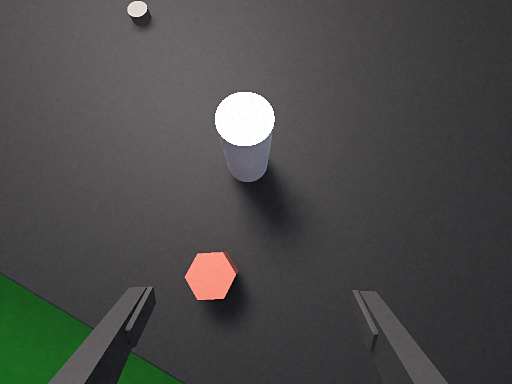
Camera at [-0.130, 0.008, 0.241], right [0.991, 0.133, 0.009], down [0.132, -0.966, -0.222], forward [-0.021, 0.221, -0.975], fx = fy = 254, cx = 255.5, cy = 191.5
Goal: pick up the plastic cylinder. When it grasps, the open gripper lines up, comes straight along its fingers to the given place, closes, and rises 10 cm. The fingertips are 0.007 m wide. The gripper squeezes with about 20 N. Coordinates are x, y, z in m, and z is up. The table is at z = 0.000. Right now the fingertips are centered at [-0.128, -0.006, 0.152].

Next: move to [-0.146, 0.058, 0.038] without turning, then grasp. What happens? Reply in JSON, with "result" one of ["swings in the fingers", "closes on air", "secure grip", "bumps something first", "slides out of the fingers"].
{"result": "closes on air"}
